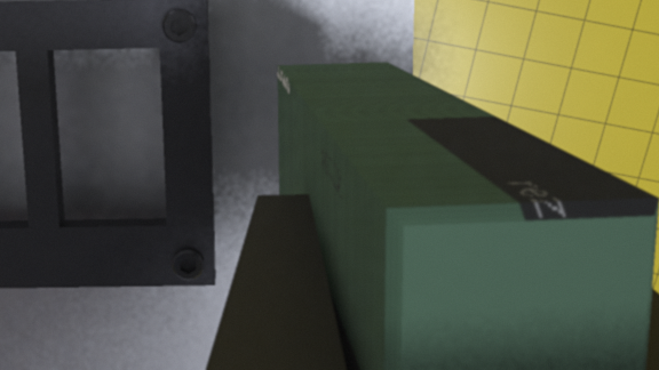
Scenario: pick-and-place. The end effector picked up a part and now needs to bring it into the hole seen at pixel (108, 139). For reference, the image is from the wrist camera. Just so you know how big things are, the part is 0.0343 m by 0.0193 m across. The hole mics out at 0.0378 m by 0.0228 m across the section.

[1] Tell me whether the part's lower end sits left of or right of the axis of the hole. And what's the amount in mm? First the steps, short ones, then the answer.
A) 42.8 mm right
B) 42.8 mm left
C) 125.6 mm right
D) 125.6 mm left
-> Tip at (331, 157), hole at (108, 139)
Gap along the axis ≈ 16.5 mm
Pushed straight in, it lands at (320, 133)
Its miss has a component of 208.1 px right
Scale that way ≈ 4.86 px/mm
Offset = 208.1 / 4.86 = 42.8 mm
Final answer: A

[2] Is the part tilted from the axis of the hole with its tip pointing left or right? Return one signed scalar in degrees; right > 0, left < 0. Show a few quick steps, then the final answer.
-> Tip at (331, 157)
50 mm back along its center line: (426, 298)
If it were straight, that would be at (398, 298)
The difference has a component of 27.5 px right
At about 9.78 px/mm, that's 27.5 / 9.78 = 2.8 mm
Its back end leans asin(2.8 / 50) = 3° that way, so its tip points left
Final answer: -3

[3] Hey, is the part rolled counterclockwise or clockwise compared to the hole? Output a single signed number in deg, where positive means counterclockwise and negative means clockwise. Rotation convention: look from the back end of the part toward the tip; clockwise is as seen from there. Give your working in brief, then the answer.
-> Across its tip, its midline runs from (283, 158) to (379, 155)
Matched to the hole, that would run from (283, 158) to (379, 155)
So it's rolled about 0°
Final answer: 0

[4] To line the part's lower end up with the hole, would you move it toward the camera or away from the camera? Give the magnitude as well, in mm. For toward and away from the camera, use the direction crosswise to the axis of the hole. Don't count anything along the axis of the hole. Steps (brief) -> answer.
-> Tip at (331, 157), hole at (108, 139)
Gap along the axis ≈ 16.5 mm
Pushed straight in, it lands at (320, 133)
Its miss has a component of 42.2 px toward the camera
Scale that way ≈ 4.71 px/mm
Offset = 42.2 / 4.71 = 9.0 mm
Final answer: away, 9.0 mm

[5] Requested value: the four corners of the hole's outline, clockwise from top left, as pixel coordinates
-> (47, 50), (159, 48), (166, 225), (59, 227)

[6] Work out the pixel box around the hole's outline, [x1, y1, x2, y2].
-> [47, 48, 166, 227]

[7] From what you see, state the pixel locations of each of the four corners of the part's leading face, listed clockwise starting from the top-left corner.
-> (282, 69), (380, 66), (378, 240), (284, 244)

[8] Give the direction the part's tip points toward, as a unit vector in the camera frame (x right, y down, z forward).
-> [-0.04, -0.15, 0.99]

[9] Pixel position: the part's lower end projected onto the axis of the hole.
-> (89, 163)
